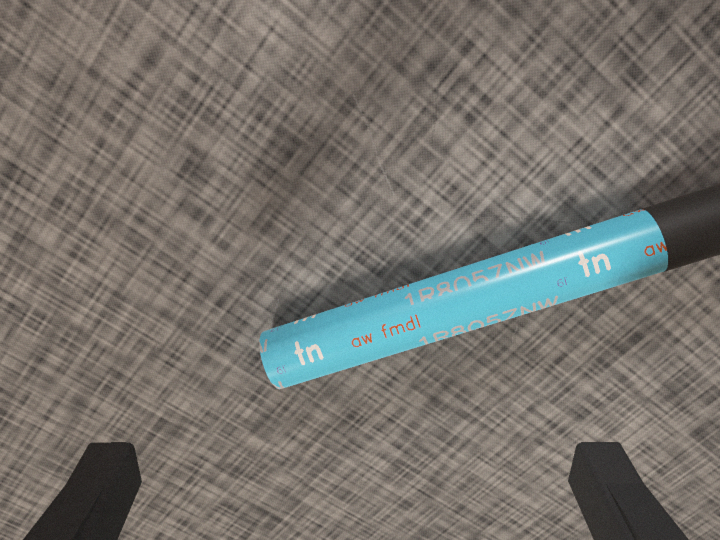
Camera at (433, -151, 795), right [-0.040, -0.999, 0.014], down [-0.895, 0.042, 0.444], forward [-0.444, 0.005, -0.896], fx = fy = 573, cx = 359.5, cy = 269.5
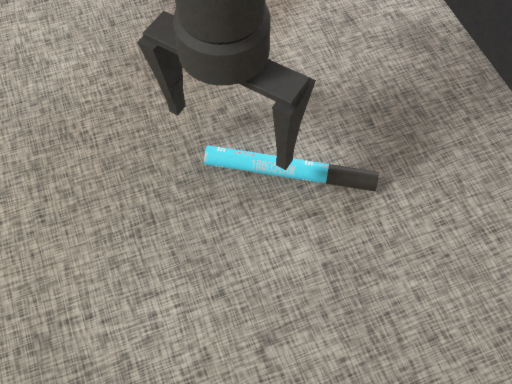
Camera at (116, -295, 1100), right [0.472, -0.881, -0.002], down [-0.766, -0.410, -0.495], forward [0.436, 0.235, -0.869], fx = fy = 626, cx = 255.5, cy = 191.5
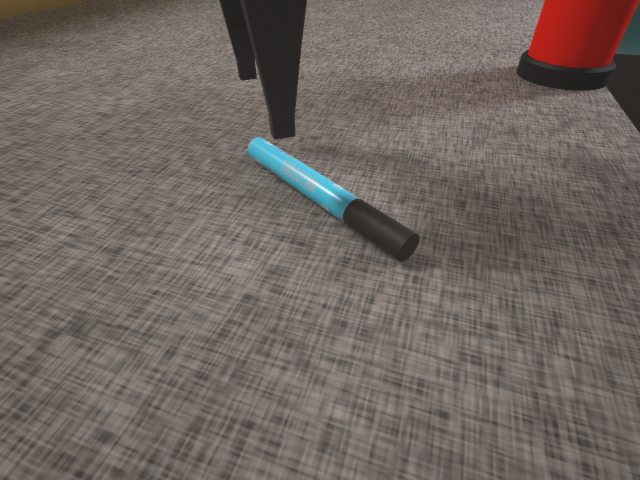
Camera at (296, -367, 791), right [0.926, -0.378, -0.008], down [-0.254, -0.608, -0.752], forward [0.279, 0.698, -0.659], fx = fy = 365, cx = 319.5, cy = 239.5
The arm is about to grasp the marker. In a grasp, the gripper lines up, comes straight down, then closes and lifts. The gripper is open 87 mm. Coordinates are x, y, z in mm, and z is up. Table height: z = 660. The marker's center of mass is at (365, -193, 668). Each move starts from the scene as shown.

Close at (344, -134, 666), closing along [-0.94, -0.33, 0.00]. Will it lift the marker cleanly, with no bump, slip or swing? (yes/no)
yes

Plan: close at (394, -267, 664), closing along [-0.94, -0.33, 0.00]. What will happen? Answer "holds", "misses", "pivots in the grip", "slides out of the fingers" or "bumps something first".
misses

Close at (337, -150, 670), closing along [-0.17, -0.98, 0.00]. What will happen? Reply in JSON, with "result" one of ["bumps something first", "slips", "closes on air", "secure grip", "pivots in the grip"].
{"result": "slips"}

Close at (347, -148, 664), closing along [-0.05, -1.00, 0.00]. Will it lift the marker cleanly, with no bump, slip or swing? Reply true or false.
false

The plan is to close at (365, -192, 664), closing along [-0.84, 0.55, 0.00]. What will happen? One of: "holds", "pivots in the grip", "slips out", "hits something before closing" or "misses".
holds

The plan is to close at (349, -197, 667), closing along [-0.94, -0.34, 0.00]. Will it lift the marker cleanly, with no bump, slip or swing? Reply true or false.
true

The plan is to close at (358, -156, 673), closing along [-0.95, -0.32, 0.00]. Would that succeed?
No

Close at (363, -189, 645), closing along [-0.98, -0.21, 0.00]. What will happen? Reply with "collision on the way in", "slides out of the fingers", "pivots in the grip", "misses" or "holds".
collision on the way in

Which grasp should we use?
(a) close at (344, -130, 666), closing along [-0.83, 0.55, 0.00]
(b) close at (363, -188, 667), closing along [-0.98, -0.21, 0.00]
(b)
